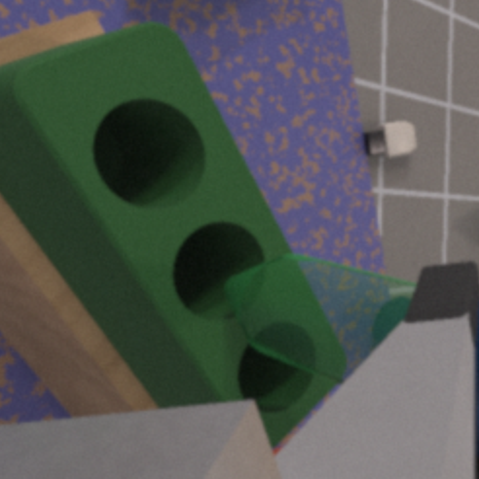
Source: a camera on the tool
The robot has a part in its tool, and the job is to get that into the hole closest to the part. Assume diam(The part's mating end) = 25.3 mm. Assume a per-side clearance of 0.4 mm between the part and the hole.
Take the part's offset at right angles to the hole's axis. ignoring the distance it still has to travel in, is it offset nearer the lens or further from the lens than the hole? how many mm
further from the lens, 3.3 mm
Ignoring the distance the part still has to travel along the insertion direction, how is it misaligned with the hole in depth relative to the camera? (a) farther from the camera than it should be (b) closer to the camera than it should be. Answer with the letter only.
a
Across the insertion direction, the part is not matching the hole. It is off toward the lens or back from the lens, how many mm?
Back from the lens, 3.3 mm.
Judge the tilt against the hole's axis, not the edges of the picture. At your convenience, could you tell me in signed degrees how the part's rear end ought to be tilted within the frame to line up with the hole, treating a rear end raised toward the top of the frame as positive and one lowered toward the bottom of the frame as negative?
+6°
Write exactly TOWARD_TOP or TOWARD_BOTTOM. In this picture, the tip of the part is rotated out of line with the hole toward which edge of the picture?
TOWARD_TOP
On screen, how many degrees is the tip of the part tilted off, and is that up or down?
6°, up
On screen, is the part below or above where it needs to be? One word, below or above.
below
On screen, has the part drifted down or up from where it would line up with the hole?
Down
